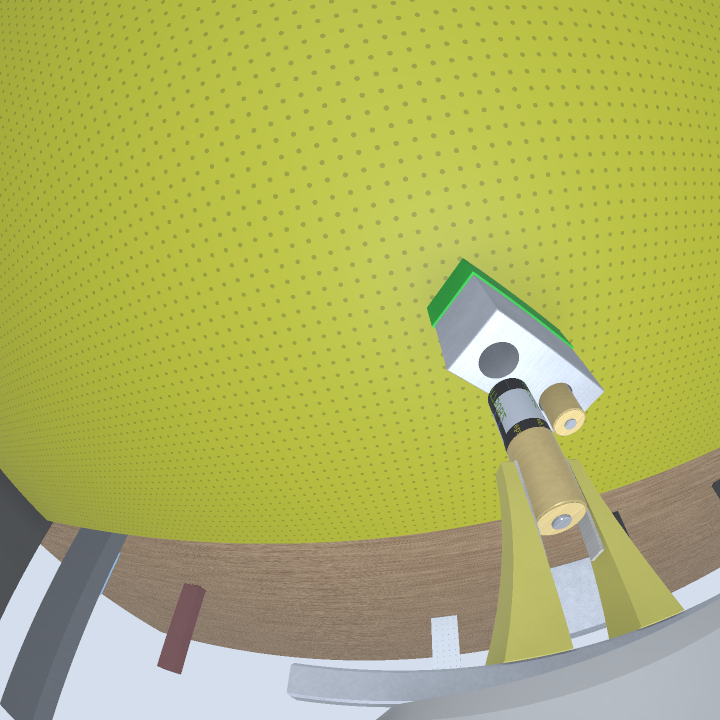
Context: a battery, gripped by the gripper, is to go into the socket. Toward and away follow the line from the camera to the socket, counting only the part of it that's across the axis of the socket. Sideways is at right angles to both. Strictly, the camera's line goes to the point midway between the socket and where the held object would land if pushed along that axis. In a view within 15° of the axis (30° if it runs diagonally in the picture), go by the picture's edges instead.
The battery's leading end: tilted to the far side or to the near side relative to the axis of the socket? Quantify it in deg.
far side, 1°
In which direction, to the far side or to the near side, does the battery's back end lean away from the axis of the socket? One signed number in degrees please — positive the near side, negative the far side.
1
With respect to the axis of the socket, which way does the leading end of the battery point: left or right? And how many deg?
left, 1°
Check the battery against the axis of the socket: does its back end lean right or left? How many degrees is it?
right, 1°
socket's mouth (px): [499, 360]
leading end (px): [507, 395]
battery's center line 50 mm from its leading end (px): [560, 519]
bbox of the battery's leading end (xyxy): [487, 377, 527, 412]
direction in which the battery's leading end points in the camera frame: [0.05, -0.51, 0.86]
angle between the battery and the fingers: 1°
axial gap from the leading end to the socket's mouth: 18 mm
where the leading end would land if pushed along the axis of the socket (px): [494, 365]
